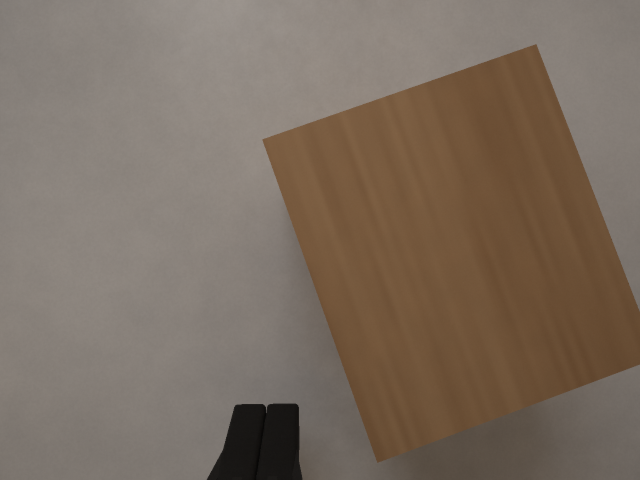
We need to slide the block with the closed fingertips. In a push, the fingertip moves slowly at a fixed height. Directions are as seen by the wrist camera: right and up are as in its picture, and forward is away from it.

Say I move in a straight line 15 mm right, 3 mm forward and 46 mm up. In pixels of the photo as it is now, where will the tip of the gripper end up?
(338, 211)

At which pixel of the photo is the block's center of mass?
(421, 252)

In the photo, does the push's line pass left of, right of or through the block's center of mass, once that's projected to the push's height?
Left of it

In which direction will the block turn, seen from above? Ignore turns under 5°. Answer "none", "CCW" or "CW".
CW

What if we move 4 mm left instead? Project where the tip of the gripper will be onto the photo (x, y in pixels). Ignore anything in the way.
(247, 424)

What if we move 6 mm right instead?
(297, 424)

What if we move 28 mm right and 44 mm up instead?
(396, 217)
